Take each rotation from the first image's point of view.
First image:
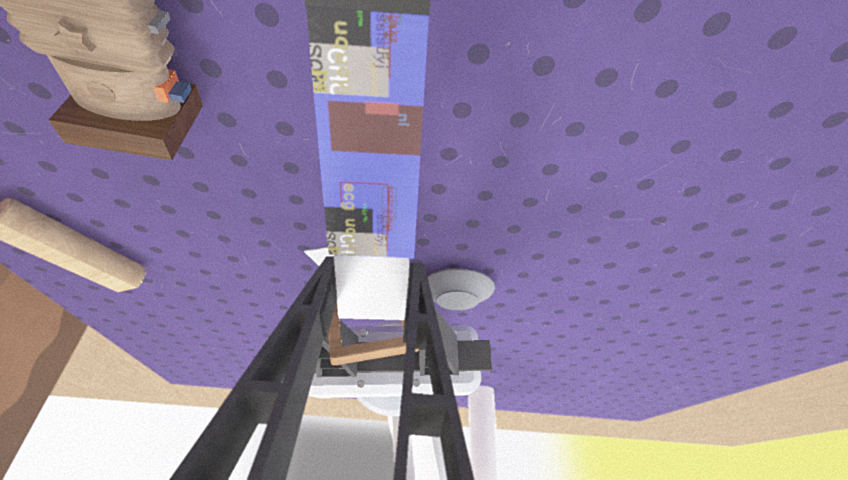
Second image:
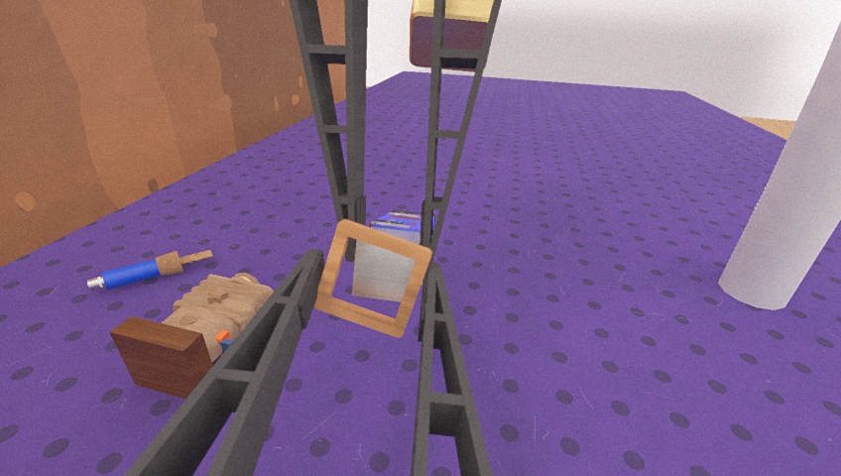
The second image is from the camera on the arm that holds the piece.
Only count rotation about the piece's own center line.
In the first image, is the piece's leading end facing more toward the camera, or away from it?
Toward
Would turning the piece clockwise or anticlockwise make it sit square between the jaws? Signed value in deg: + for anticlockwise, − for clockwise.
-13
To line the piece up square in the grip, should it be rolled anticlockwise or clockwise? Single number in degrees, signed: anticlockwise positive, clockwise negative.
-13
